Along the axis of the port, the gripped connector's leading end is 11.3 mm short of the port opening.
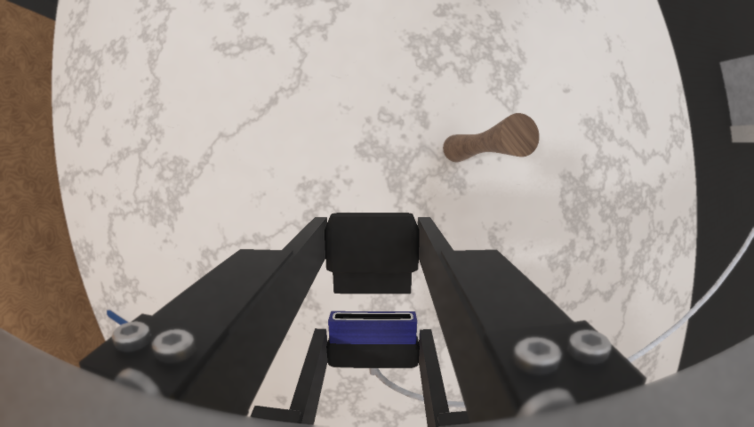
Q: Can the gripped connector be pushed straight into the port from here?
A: Yes. It's lined up and straight, so push it straight in.
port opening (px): [372, 316]
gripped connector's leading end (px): [372, 292]
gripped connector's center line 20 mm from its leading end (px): [371, 244]
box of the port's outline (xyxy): [334, 313, 411, 319]
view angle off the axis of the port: 61°
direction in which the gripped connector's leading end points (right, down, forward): [0.01, 0.98, 0.19]
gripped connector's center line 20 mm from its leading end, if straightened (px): [371, 244]
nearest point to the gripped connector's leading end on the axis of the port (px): [372, 292]
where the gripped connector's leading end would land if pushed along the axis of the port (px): [372, 316]
